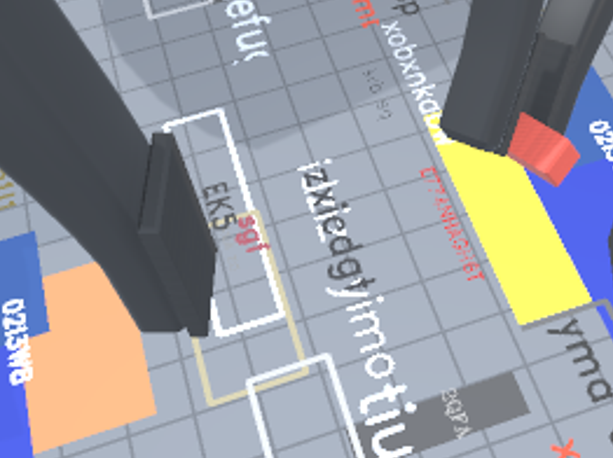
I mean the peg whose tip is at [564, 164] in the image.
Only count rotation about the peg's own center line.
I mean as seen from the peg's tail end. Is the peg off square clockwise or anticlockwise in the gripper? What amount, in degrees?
19° anticlockwise

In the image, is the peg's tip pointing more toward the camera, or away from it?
toward
